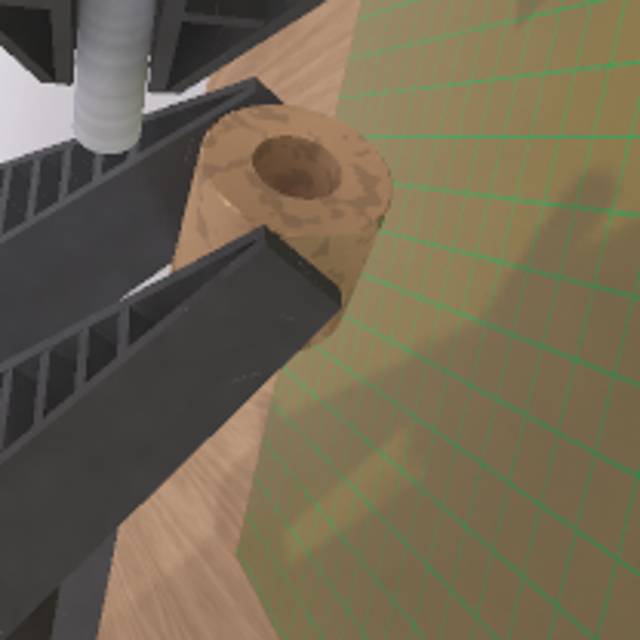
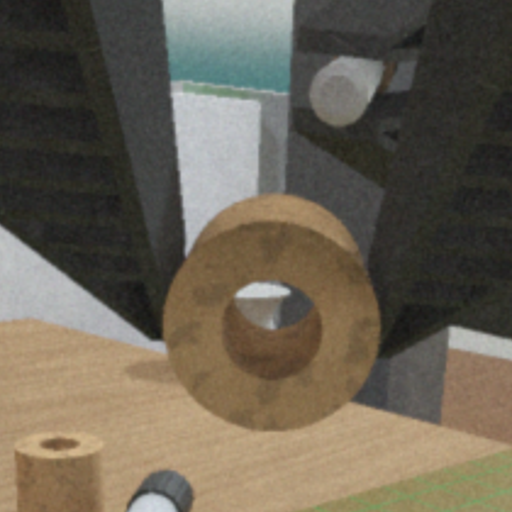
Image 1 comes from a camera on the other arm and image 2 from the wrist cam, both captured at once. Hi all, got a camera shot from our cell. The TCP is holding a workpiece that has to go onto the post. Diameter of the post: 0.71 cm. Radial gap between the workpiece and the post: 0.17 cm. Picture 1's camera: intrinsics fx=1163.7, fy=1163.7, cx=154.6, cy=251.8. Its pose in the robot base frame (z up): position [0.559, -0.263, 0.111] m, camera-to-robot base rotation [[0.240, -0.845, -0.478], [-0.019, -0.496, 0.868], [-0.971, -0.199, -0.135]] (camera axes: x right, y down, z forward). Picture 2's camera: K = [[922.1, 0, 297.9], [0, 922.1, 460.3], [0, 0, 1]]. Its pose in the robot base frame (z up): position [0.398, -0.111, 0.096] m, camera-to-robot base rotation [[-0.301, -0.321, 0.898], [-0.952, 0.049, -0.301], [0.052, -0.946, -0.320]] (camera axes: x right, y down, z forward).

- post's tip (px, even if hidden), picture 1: [106, 136]
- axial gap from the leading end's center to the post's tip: 7.9 mm
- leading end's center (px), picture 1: [297, 166]
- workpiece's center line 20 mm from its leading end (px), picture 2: [271, 331]
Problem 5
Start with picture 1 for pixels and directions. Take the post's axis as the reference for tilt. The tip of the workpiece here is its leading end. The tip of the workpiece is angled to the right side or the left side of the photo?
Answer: It is angled to the right side.
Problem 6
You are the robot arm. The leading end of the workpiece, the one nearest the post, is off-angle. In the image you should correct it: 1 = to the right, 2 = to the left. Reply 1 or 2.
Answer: 2
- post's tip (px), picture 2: [338, 95]
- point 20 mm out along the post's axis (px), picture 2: [322, 113]
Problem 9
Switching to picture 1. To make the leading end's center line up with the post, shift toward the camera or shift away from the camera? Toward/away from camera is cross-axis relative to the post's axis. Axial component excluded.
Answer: toward
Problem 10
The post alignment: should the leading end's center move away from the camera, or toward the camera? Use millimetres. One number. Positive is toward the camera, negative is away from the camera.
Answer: 7.8
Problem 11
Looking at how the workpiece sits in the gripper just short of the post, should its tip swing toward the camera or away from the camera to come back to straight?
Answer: Its tip should swing 7° toward the camera.
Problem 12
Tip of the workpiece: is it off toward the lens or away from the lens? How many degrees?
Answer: Away from the lens, 7°
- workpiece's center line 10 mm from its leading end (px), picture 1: [277, 227]
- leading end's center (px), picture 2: [274, 287]
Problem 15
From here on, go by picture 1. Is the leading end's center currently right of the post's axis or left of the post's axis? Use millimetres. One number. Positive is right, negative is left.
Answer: 21.1
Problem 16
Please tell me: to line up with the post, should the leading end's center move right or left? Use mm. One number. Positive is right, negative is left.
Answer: -21.1
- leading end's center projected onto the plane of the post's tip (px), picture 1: [311, 119]
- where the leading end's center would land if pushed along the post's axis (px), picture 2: [283, 270]
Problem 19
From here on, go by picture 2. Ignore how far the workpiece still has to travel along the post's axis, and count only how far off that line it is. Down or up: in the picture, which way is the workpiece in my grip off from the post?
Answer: down
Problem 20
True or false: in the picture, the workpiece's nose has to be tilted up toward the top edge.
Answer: True
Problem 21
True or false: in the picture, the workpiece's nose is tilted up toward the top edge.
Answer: False
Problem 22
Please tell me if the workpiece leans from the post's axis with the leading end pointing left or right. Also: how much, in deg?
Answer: left, 7 deg
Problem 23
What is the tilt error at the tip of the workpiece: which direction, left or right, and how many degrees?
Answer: Left, 7°
